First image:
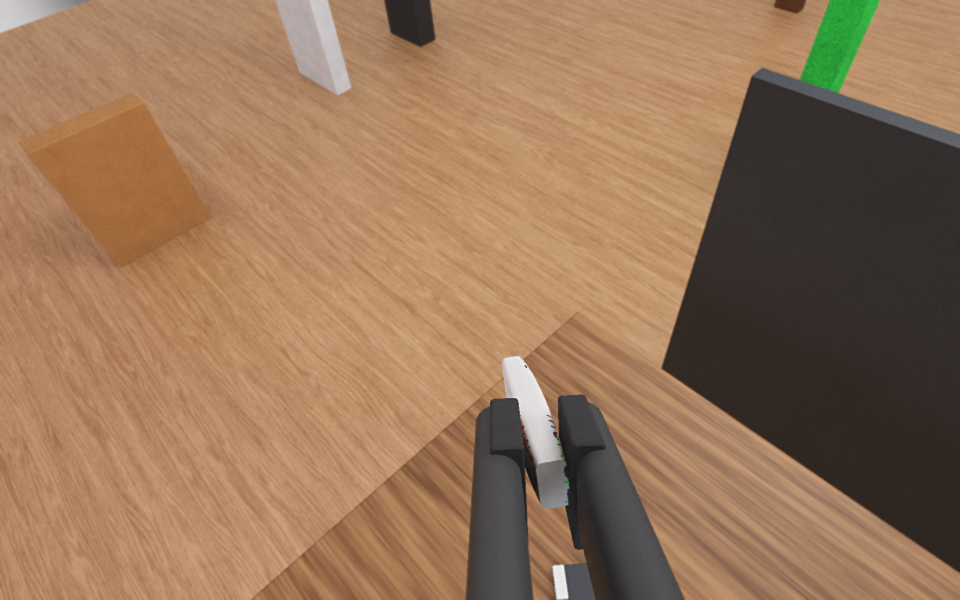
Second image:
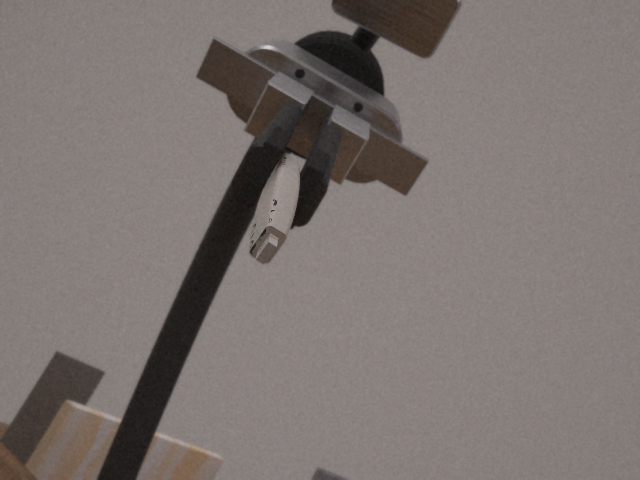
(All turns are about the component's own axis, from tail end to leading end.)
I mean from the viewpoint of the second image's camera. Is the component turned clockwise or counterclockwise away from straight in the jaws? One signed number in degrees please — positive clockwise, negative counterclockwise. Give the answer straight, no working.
5.0
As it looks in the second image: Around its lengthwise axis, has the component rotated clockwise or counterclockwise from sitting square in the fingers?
Clockwise
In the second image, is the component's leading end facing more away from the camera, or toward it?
Toward
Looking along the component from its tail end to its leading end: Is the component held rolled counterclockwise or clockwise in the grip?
Counterclockwise
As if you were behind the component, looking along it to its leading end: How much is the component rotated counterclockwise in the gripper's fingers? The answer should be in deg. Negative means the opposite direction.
5.0
